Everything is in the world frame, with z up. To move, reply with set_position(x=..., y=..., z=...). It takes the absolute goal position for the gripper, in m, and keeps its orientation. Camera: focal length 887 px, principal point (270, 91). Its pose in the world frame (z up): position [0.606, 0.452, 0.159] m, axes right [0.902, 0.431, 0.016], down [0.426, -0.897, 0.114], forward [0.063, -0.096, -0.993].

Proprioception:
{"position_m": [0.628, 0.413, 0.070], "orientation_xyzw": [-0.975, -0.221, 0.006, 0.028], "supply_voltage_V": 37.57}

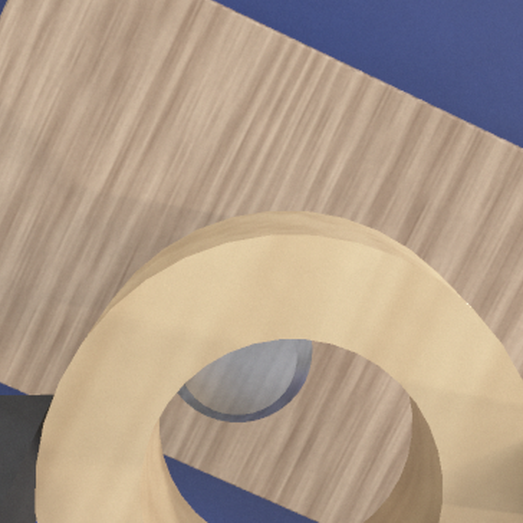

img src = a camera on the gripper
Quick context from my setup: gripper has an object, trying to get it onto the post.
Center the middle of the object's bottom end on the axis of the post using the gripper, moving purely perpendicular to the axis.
set_position(x=0.621, y=0.415, z=0.070)
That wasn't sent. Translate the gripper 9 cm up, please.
set_position(x=0.628, y=0.413, z=0.160)
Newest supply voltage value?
37.57 V
